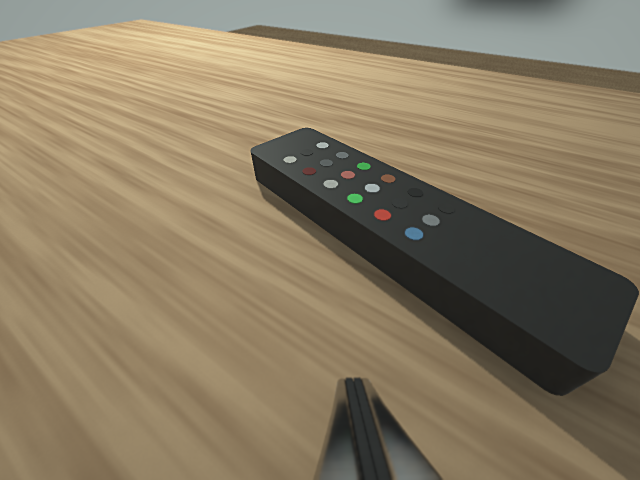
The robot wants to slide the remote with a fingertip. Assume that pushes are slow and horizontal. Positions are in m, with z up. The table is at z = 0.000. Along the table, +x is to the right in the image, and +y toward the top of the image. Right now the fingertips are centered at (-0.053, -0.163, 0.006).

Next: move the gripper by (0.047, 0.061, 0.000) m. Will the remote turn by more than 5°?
Yes
